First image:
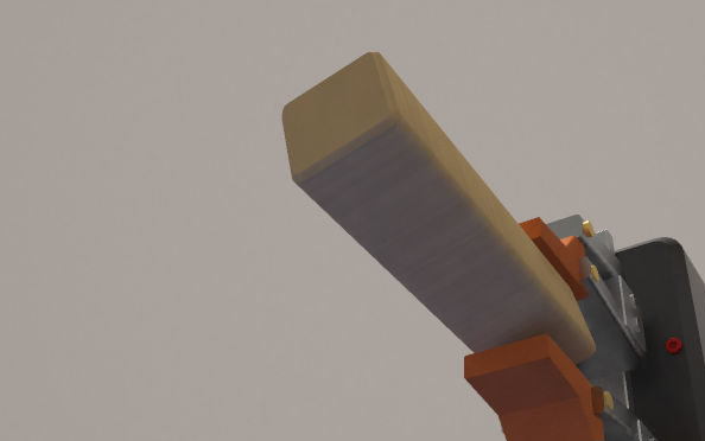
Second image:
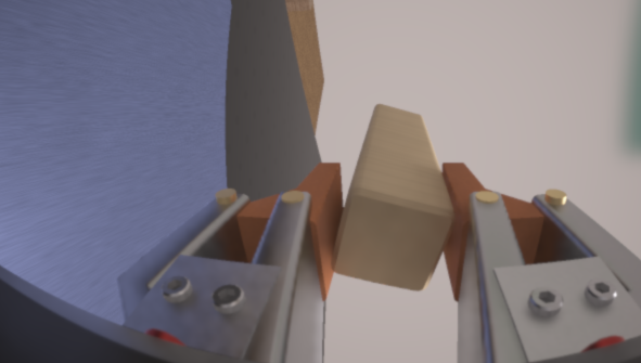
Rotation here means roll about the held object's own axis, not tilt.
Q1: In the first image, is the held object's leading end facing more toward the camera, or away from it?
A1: toward
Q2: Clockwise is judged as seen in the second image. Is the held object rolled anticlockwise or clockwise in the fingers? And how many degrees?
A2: 16 degrees clockwise
